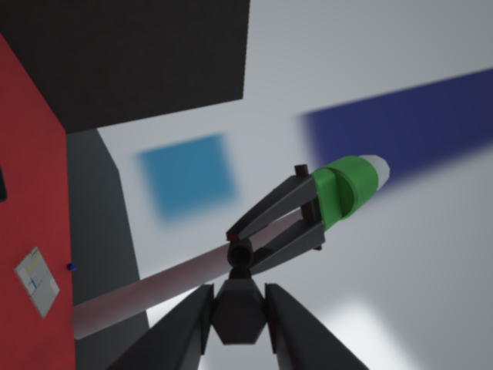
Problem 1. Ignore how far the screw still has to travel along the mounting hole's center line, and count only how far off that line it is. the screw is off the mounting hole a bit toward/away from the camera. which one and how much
away, 8.5 mm
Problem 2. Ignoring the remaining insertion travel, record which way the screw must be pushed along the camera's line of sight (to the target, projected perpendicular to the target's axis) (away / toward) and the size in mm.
Toward, 8.5 mm
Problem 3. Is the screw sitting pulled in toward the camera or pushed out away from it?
Pushed out away from the camera, 8.5 mm.
